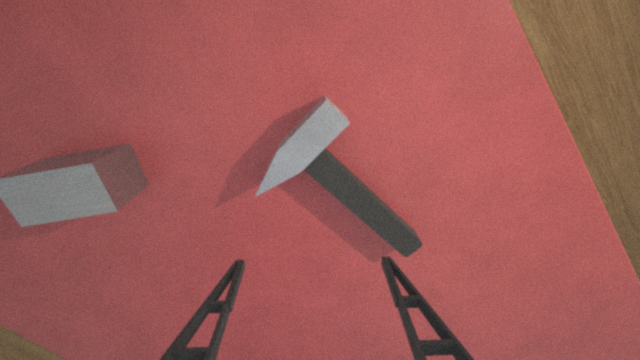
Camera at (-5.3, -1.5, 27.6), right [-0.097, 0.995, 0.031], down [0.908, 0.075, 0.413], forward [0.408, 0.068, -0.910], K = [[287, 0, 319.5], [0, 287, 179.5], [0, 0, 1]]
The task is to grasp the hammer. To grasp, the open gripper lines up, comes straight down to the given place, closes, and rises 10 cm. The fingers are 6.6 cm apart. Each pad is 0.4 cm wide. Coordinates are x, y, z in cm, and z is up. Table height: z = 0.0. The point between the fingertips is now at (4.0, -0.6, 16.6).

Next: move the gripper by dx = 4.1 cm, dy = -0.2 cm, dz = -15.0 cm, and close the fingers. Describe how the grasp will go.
A finger hits the hammer on the way in.

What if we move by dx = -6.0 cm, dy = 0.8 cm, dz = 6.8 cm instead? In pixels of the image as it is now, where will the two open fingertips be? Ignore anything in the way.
(208, 256) and (562, 248)

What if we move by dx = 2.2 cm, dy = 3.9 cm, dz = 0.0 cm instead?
(321, 300) and (446, 296)

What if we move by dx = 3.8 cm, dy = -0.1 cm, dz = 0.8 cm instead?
(240, 332) and (369, 328)

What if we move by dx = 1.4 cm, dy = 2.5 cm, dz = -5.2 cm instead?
(299, 228) and (396, 226)
